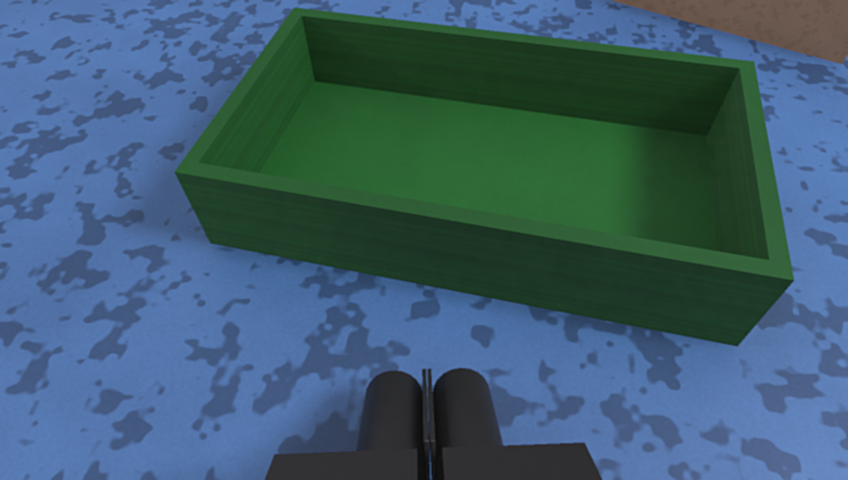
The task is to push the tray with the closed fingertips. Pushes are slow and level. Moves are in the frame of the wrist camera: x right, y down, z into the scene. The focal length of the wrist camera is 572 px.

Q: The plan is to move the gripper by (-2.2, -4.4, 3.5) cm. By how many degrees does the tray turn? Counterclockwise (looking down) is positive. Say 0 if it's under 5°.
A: -19

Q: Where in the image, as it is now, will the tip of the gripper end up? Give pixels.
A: (344, 194)

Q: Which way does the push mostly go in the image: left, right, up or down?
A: up
